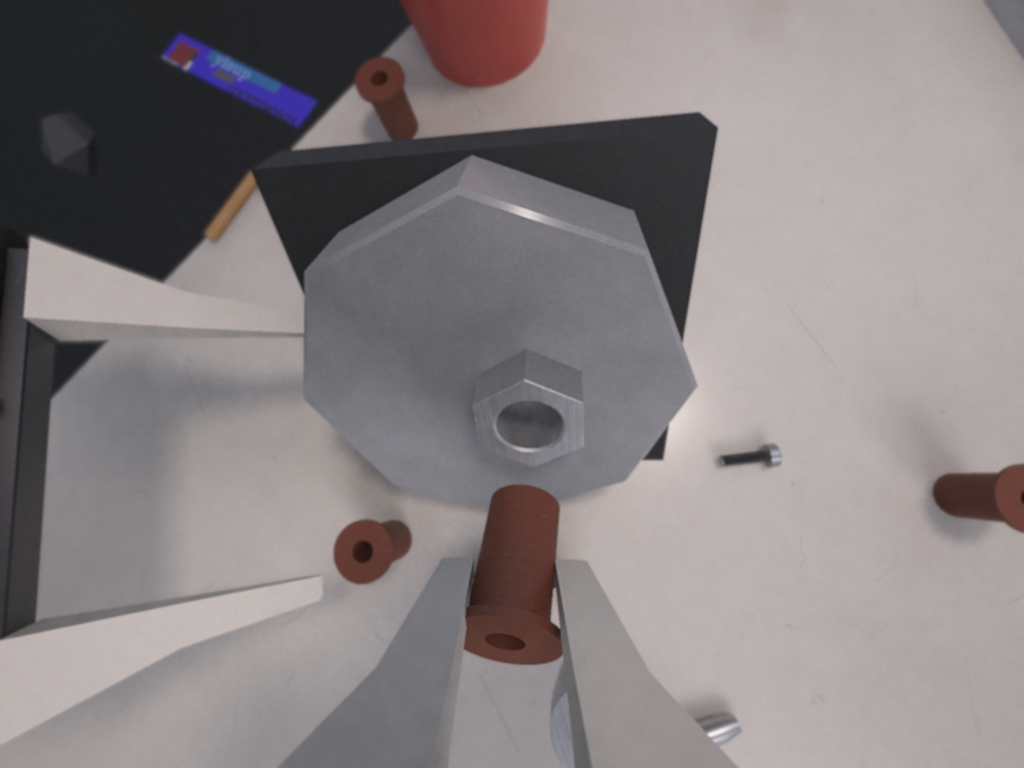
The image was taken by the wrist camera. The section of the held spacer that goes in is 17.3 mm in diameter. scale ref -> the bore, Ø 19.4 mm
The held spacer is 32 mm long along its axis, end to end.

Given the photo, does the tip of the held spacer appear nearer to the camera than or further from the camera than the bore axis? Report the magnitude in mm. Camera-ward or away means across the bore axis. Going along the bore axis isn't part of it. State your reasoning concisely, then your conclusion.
Tip at [525, 505], bore at [529, 427]
Gap along the axis ≈ 25.2 mm
Pushed straight in, it lands at [528, 432]
Its miss has a component of 4.7 px further from the camera
Scale that way ≈ 2.44 px/mm
Offset = 4.7 / 2.44 = 1.9 mm
=> further, 1.9 mm
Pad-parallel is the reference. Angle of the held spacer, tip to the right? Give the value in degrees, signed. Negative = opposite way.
7
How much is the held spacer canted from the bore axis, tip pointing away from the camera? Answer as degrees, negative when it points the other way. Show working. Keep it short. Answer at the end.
If it were straight, the held spacer would be seen about 55° from end-on
It's seen about 56° from end-on
Its back end leans 56 - 55 = 1° further from the camera, so its tip points nearer to the camera
=> -1
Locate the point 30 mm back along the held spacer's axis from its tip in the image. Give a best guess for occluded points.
[506, 632]
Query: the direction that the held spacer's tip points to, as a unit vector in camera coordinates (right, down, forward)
[0.15, -0.65, 0.74]
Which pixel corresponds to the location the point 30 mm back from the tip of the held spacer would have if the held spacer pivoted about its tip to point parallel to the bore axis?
[518, 632]
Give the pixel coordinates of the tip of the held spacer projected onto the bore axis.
[525, 501]
